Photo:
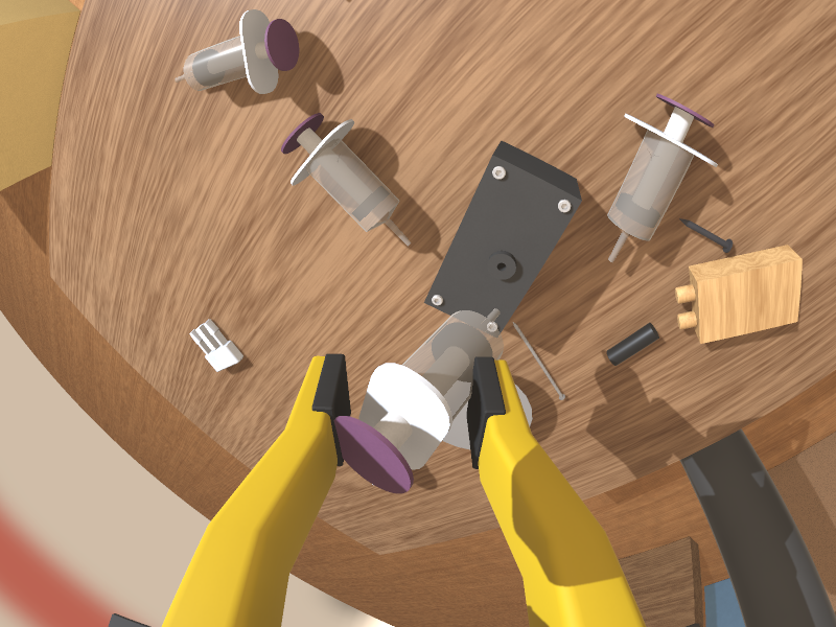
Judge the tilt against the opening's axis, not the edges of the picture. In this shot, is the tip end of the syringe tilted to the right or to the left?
It's tilted to the right.

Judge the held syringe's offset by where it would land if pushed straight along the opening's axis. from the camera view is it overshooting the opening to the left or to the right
to the right

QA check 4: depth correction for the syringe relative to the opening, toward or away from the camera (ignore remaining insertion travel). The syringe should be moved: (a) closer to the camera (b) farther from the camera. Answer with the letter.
a

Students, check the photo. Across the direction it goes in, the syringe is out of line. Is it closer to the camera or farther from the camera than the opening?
Farther

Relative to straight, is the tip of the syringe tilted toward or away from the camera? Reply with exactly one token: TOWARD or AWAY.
TOWARD
